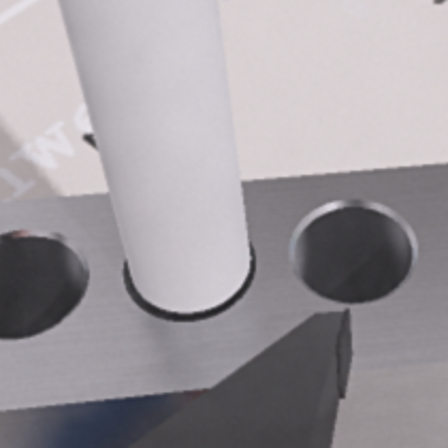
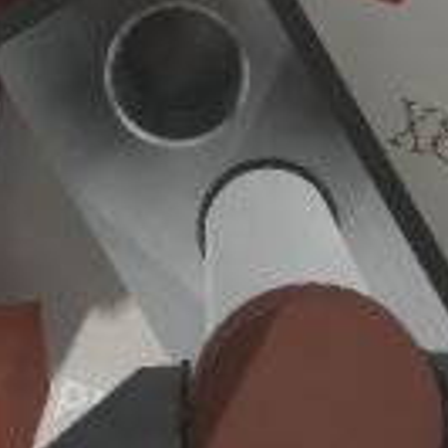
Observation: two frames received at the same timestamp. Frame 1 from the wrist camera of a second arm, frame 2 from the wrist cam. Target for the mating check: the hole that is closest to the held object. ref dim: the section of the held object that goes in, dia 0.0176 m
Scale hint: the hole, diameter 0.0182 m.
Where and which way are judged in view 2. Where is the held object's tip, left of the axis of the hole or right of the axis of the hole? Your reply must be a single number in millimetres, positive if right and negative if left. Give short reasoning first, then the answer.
Tip at (268, 231), hole at (268, 229)
Gap along the axis ≈ 0.2 mm
Pushed straight in, it lands at (268, 231)
Its miss has a component of 0.0 px right
Scale that way ≈ 7.24 px/mm
Offset = 0.0 / 7.24 = 0.0 mm
=> 0.0

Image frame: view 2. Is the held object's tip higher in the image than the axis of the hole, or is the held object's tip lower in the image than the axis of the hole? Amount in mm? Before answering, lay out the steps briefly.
Tip at (268, 231), hole at (268, 229)
Gap along the axis ≈ 0.2 mm
Pushed straight in, it lands at (268, 231)
Its miss has a component of 1.9 px down in the image
Scale that way ≈ 7.2 px/mm
Offset = 1.9 / 7.2 = 0.3 mm
=> 0.3 mm lower

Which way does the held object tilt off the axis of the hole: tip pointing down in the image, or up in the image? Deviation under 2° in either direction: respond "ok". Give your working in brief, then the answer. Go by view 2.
Tip at (268, 231)
50 mm back along its center line: (287, 307)
If it were straight, that would be at (287, 307)
The difference has a component of 0.1 px down in the image
At about 9.01 px/mm, that's 0.1 / 9.01 = 0.0 mm
Its tail end leans asin(0.0 / 50) = 0° that way
=> ok
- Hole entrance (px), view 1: (190, 266)
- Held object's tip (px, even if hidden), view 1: (191, 266)
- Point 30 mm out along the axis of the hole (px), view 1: (164, 134)
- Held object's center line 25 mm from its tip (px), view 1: (170, 159)
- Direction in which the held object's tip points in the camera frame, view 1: [-0.04, 0.62, 0.78]
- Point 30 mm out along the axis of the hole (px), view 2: (278, 270)
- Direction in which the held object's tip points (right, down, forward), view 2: [-0.01, -0.14, 0.99]
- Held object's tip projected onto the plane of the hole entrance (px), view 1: (191, 266)
